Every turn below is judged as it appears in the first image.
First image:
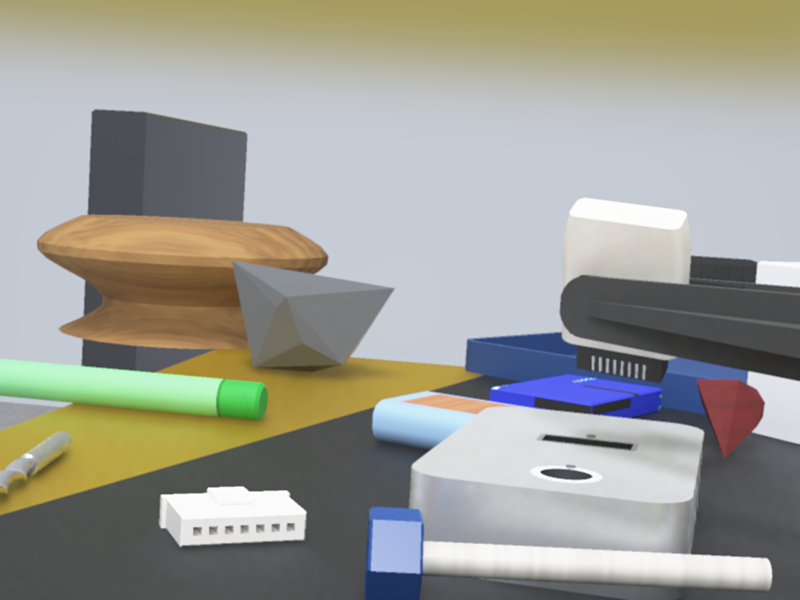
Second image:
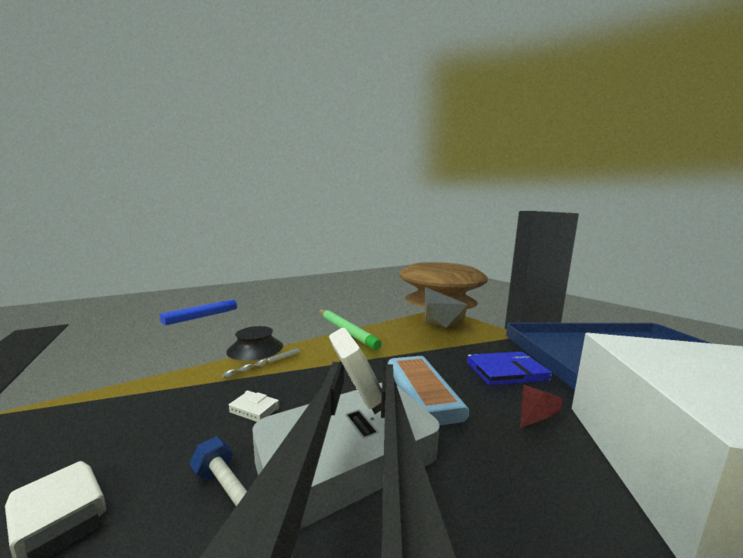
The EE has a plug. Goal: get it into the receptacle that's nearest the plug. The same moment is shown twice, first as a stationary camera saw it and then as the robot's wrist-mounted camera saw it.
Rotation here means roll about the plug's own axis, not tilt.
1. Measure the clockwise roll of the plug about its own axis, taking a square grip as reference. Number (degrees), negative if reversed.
-27.7

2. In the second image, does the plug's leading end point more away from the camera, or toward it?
Away
